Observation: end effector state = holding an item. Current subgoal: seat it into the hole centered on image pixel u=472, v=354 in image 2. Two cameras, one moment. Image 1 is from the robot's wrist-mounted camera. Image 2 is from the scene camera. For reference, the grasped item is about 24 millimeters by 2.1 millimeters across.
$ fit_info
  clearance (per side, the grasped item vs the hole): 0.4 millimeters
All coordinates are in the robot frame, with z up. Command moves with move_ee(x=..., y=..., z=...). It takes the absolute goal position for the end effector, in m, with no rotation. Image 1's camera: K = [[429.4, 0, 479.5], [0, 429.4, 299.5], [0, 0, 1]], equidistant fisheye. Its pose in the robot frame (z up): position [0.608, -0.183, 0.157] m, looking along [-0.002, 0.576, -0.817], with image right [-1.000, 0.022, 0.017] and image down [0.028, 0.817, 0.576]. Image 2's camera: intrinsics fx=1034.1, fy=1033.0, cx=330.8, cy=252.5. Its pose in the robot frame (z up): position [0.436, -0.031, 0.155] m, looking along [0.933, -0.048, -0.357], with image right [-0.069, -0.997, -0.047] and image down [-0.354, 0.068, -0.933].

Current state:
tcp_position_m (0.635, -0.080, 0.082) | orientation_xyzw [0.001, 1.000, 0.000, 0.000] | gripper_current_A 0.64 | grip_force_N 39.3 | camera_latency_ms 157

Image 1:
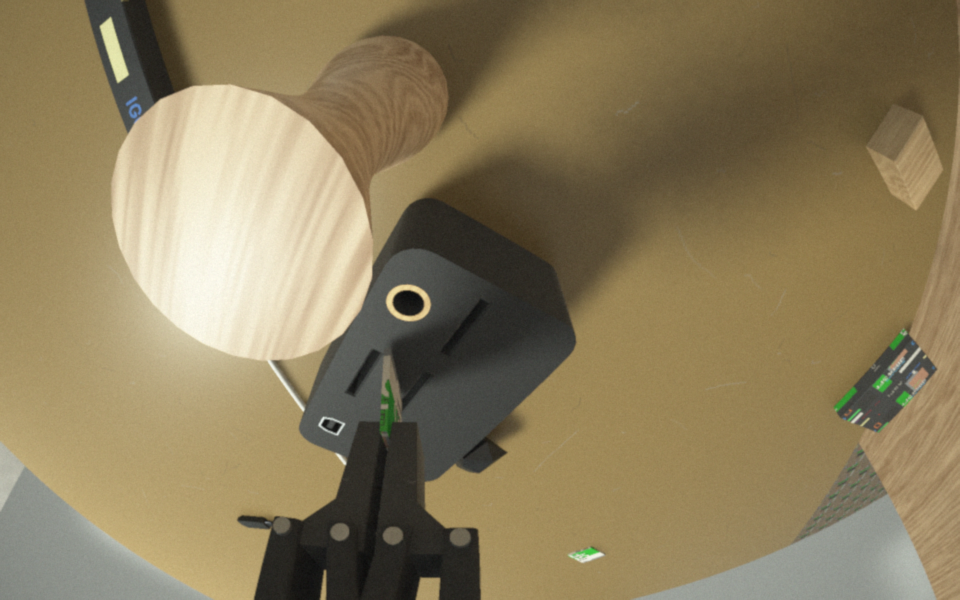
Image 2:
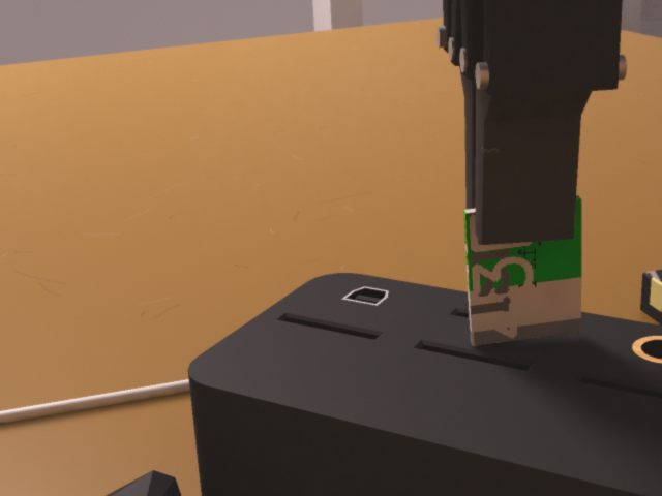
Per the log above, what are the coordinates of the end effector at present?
(0.635, -0.080, 0.082)
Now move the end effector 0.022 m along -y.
move_ee(x=0.635, y=-0.102, z=0.082)
